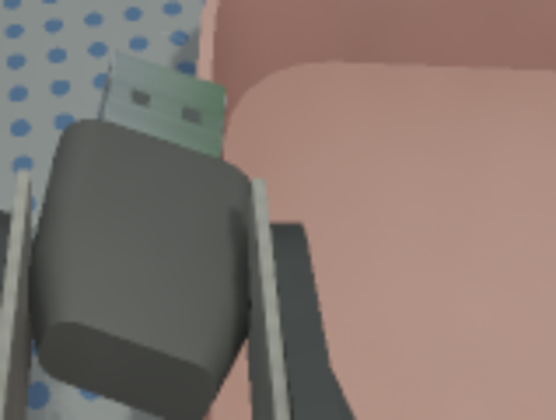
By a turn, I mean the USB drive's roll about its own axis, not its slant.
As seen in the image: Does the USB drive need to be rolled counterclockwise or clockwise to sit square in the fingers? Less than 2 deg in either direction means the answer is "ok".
counterclockwise
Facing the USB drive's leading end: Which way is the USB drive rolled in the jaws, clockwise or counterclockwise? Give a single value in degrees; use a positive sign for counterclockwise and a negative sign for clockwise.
15
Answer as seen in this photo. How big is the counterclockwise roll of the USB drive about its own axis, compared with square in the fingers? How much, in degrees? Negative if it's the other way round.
-15
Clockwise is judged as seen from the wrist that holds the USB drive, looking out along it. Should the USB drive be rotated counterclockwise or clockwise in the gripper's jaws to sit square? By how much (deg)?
15 deg counterclockwise
